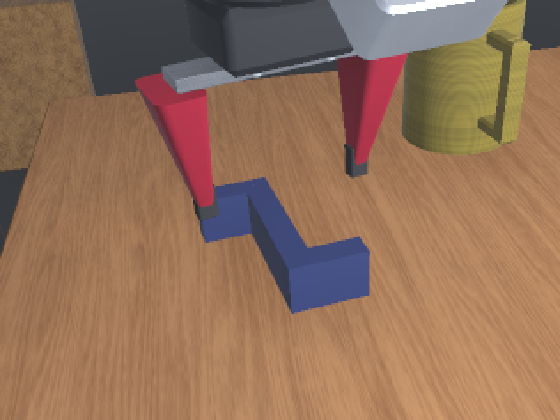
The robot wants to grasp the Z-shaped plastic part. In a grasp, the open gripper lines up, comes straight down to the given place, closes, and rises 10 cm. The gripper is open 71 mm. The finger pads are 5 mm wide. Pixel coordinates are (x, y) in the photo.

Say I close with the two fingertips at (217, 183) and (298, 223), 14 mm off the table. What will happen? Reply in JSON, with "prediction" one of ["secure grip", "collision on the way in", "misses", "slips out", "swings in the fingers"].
{"prediction": "slips out"}
